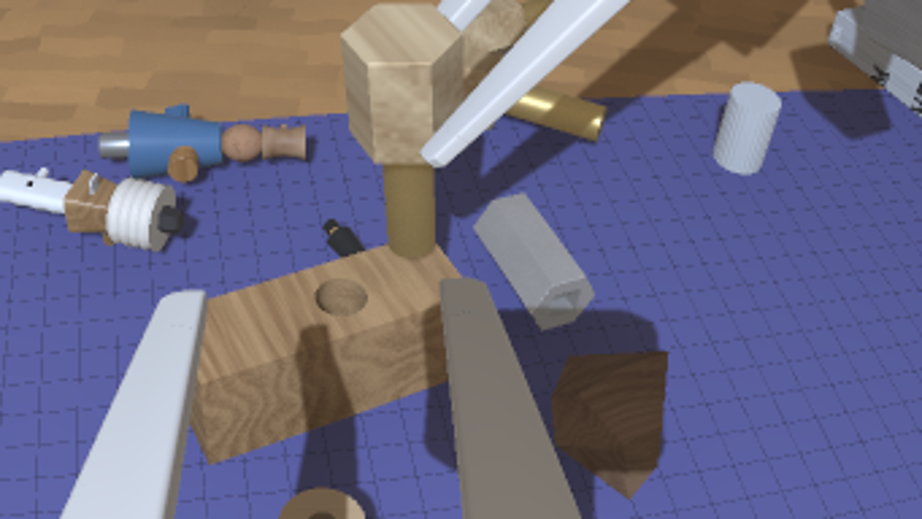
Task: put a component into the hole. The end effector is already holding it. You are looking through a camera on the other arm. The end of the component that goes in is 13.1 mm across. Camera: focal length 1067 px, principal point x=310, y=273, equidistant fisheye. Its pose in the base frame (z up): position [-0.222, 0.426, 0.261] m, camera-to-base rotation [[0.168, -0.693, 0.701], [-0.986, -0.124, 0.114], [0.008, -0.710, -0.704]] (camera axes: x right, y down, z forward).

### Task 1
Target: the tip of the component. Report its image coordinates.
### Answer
x=411, y=240
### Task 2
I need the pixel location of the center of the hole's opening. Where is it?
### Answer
x=341, y=296
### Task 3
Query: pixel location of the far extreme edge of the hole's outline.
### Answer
x=343, y=278
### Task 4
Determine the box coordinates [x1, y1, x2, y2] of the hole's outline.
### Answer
[314, 278, 367, 316]
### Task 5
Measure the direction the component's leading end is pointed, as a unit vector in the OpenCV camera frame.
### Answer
[0.10, 0.67, 0.73]
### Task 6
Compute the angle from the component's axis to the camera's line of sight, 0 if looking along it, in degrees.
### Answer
44°
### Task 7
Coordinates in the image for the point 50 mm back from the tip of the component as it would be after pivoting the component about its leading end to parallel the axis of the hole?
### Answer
x=425, y=90
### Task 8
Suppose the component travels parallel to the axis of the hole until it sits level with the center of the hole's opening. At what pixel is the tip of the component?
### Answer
x=410, y=248
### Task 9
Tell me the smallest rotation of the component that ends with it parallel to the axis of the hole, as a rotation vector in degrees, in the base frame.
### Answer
[6, 4, 0]
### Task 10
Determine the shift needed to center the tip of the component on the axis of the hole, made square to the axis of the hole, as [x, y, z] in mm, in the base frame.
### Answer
[-21.8, 16.2, 0.0]
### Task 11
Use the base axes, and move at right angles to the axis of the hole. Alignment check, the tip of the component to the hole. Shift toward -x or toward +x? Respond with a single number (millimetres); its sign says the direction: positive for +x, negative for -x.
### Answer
-21.8
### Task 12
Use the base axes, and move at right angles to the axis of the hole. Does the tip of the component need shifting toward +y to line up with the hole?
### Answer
Yes
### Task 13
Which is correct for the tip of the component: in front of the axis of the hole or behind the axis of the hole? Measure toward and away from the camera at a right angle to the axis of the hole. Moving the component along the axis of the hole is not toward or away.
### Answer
Behind
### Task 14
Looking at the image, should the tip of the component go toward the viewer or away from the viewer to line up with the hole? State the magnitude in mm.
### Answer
Toward, 20.5 mm
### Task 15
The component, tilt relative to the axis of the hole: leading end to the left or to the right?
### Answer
Right
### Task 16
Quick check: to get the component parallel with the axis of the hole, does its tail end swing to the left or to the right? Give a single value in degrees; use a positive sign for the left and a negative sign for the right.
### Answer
-6
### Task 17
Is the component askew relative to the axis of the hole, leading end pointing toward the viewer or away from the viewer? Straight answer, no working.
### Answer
Away
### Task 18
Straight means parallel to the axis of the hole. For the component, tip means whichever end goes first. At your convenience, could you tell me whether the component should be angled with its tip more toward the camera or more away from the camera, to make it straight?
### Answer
Toward
